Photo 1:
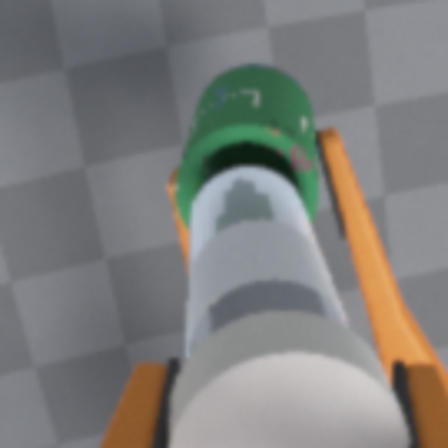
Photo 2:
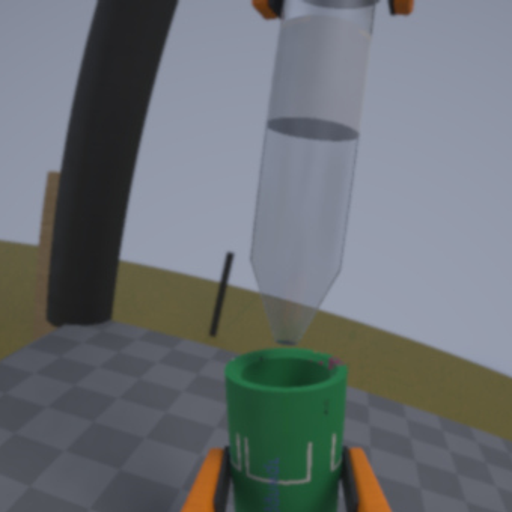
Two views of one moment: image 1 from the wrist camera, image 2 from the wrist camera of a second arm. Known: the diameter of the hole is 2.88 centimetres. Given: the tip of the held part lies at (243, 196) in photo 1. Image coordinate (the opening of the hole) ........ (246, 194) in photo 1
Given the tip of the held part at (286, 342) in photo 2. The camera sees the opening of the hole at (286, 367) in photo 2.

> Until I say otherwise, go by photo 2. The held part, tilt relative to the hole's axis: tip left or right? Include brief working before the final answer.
Tip at (286, 342)
50 mm back along its center line: (305, 184)
If it were straight, that would be at (286, 182)
The difference has a component of 19.9 px right
At about 3.45 px/mm, that's 19.9 / 3.45 = 5.8 mm
Its back end leans asin(5.8 / 50) = 7° that way, so its tip points left
Answer: left
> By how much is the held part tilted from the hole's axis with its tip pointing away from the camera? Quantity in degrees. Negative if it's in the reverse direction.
-5
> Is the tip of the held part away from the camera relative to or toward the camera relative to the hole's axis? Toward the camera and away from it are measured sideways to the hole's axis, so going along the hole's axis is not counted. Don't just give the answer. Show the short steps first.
Photo 2: tip at (286, 342), hole at (286, 367)
Photo 1: tip at (243, 196), hole at (246, 194)
Let g be the gap along the axis, d the offset away from photo 2's camera, and s the offset to the right in photo 2
s ≈ 0.0 mm
In photo 2 it looks 7.8 mm out along the axis: 0.93 g + 0.36 d = 7.8
In photo 1 it looks 0.7 mm out along the axis: 0.37 g - 0.86 d - 0.34 s = 0.7
Solving: g = 7.5 mm, d = 2.4 mm
Answer: away
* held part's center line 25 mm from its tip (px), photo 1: (247, 224)
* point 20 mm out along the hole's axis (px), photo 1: (243, 224)
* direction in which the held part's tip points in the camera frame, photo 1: [-0.11, -0.40, 0.91]
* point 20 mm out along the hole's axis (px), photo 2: (286, 305)
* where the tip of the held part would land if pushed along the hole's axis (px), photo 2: (286, 364)
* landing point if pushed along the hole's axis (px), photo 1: (244, 186)
